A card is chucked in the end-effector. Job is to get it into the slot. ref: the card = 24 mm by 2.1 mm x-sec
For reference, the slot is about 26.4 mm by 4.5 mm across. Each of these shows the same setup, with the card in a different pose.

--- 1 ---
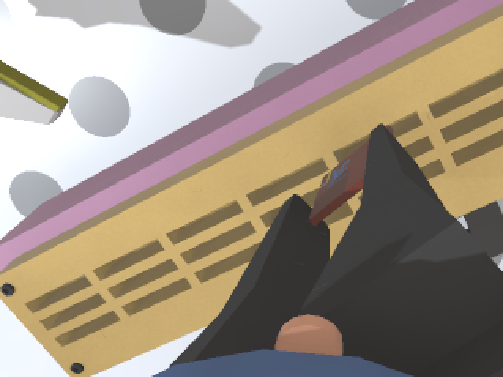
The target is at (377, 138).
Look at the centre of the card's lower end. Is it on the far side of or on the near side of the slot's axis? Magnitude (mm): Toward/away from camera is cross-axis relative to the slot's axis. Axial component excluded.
Far side, 2.6 mm
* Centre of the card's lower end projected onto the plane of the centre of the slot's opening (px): (357, 148)
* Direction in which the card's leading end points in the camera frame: [0.12, -0.41, 0.90]
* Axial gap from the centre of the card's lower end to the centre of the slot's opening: 4.6 mm

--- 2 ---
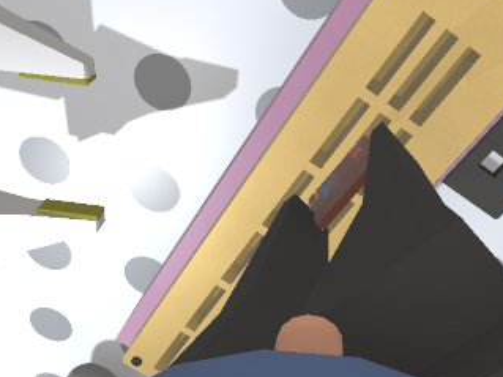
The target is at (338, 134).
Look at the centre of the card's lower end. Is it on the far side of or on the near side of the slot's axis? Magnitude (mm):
Far side, 2.9 mm
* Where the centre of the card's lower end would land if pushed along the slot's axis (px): (344, 144)
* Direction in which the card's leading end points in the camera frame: [-0.08, -0.24, 0.97]
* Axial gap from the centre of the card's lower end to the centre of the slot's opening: 17.3 mm

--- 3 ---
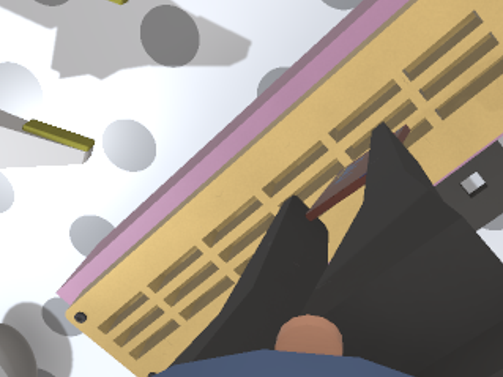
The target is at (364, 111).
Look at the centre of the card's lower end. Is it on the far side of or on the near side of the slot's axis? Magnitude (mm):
Far side, 4.6 mm
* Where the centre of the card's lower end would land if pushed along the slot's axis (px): (373, 125)
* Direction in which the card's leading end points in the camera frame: [0.30, -0.42, 0.86]
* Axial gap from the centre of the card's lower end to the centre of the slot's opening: 24.2 mm

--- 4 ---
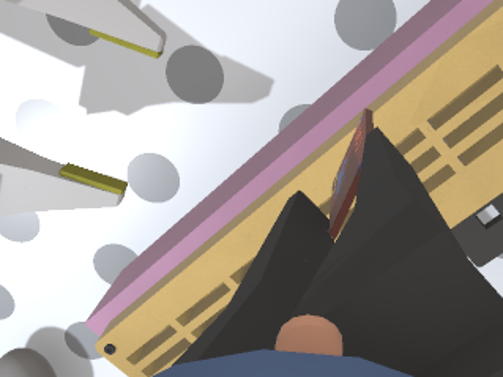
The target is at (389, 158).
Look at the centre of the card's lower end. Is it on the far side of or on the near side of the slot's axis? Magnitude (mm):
Near side, 12.5 mm
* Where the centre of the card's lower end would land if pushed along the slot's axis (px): (353, 122)
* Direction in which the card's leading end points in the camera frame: [0.05, -0.48, 0.88]
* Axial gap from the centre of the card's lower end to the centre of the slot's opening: 24.5 mm

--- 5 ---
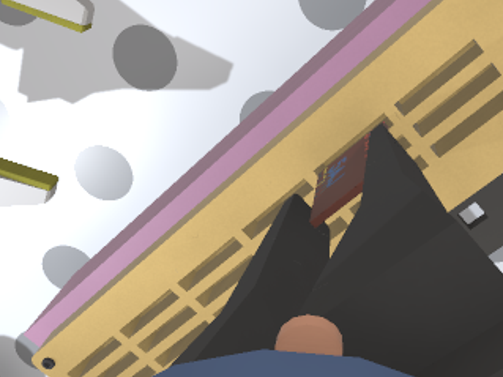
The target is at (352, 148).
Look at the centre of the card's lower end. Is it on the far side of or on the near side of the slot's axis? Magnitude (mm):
0.0 mm
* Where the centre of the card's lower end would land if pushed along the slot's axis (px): (352, 148)
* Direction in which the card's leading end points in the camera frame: [0.06, -0.44, 0.89]
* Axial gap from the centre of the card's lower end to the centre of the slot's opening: 2.0 mm

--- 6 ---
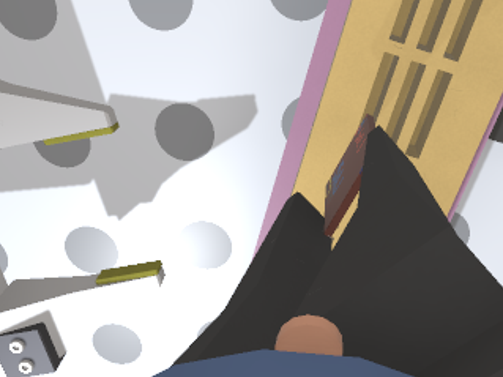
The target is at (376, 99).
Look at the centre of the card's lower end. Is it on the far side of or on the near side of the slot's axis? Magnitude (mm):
Far side, 11.7 mm
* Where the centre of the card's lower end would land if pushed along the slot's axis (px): (349, 140)
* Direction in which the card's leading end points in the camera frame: [0.03, -0.43, 0.90]
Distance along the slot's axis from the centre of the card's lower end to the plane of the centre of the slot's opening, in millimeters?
Unclear from nearly end-on: probably 4 to 22 mm. A look from the side would settle it.

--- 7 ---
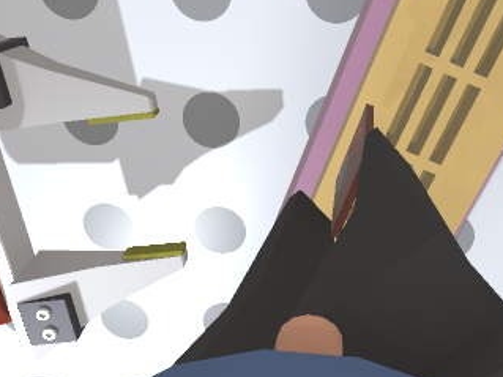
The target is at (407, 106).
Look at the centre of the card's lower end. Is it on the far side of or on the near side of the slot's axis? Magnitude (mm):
Far side, 2.4 mm
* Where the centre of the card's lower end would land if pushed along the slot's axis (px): (354, 121)
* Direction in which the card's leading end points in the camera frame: [0.07, -0.52, 0.85]
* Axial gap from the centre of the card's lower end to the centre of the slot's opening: 21.1 mm

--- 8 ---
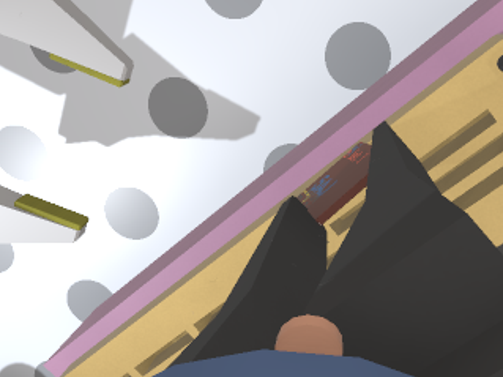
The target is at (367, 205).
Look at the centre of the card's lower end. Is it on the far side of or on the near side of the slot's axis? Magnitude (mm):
Near side, 8.8 mm
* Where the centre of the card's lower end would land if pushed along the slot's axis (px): (332, 167)
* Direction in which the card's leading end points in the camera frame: [-0.18, -0.21, 0.96]
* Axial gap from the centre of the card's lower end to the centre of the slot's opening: 4.2 mm
